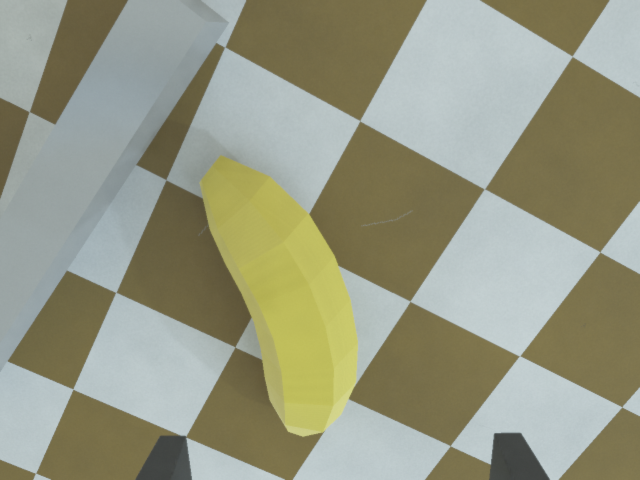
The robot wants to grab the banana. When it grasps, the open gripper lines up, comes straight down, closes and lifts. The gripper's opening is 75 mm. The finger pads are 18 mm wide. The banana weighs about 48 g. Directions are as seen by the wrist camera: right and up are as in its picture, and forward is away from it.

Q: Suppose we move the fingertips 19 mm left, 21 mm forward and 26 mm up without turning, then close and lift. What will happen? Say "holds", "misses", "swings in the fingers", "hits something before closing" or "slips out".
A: misses
